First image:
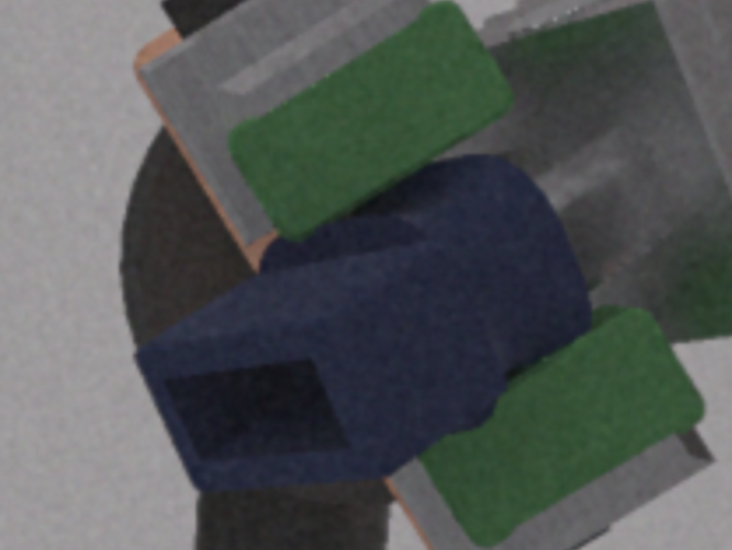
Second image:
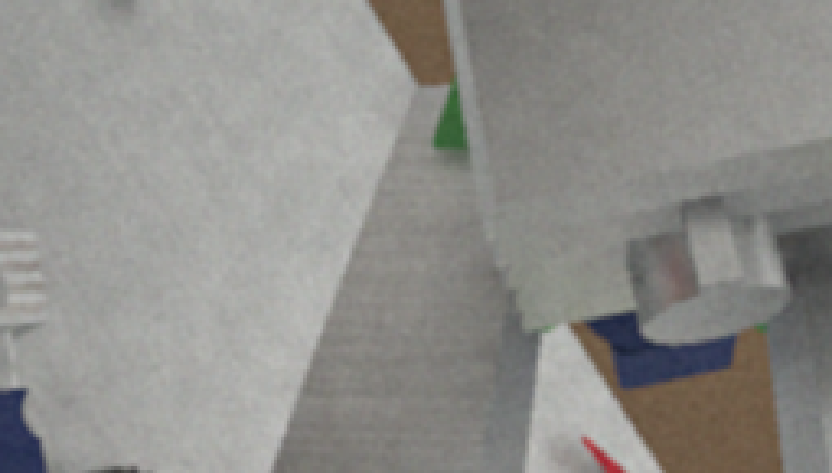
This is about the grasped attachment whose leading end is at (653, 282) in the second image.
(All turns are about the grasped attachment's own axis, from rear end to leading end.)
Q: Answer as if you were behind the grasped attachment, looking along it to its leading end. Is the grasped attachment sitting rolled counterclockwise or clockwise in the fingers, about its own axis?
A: Counterclockwise
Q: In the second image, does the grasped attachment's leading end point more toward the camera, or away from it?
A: Away
